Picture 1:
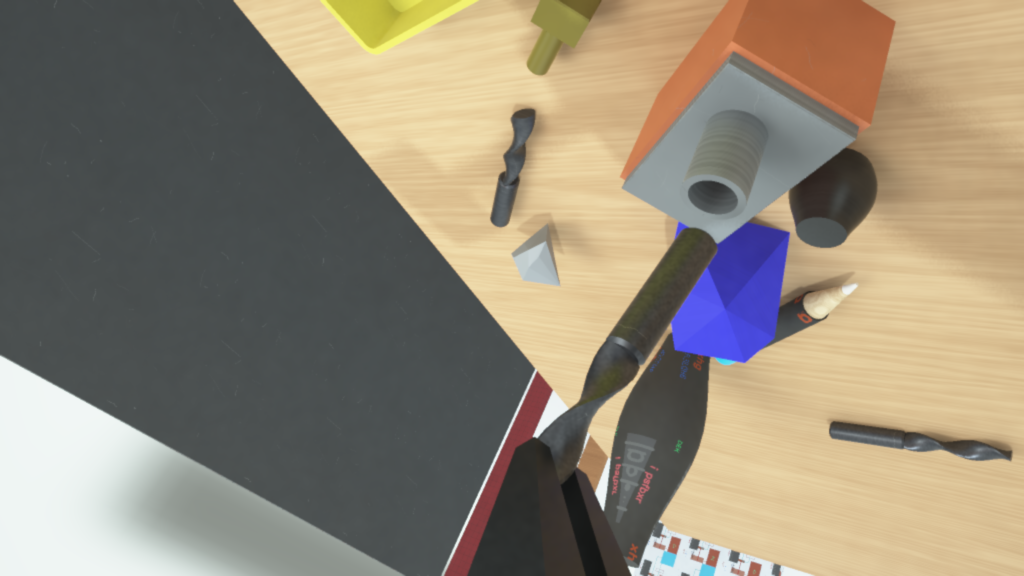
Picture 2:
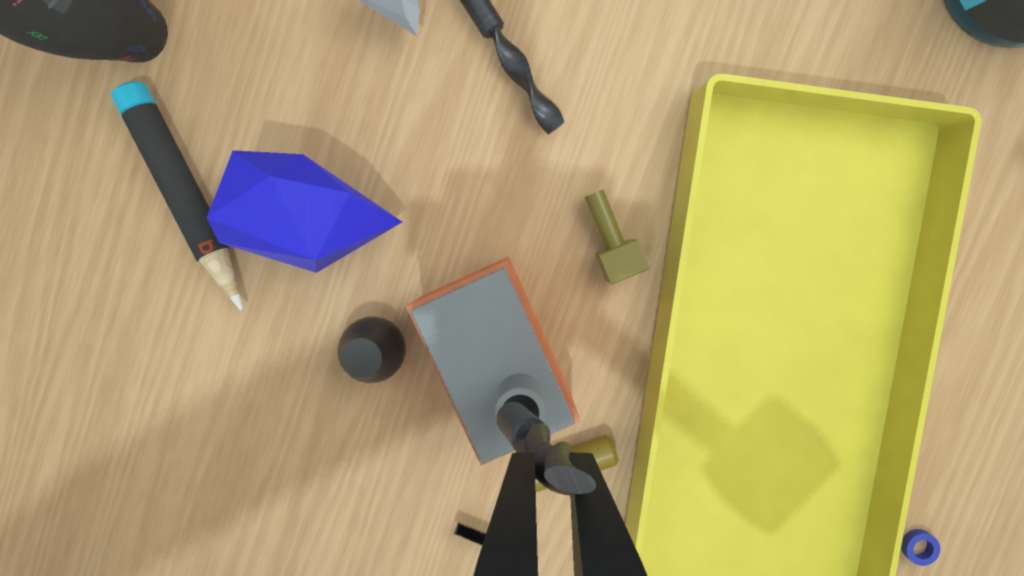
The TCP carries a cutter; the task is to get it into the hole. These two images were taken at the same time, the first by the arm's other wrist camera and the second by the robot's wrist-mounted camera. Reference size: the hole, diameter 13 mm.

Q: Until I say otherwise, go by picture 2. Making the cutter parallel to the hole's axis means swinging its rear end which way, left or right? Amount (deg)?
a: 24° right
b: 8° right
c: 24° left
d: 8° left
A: d

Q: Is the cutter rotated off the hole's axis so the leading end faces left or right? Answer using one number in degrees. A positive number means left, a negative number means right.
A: 8

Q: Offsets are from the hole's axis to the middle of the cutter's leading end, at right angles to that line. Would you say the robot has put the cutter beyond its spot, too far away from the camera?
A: No

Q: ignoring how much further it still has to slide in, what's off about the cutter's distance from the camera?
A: it's too close

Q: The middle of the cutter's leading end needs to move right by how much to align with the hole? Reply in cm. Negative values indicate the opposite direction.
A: 0.26

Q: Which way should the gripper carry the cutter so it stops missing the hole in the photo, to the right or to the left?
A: It should carry it to the right.

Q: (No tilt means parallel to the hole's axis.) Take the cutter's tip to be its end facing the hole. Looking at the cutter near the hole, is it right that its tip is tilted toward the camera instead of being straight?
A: No

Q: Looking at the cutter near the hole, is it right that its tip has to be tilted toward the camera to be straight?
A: Yes
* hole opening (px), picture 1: [712, 197]
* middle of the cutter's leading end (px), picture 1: [700, 239]
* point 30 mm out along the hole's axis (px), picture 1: [678, 290]
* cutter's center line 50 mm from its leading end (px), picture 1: [597, 392]
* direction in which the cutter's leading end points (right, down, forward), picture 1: [0.57, -0.72, 0.38]
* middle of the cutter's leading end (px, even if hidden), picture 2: [512, 418]
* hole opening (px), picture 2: [520, 413]
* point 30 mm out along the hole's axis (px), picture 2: [520, 441]
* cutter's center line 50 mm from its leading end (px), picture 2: [538, 446]
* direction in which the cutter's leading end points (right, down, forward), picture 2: [-0.13, 0.06, 0.99]
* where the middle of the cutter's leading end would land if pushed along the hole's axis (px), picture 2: [512, 408]
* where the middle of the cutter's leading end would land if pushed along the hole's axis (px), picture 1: [712, 205]

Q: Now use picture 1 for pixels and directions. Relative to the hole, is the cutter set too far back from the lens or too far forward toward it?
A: Too far back from the lens, 3.0 mm.

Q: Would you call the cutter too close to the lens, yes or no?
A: No
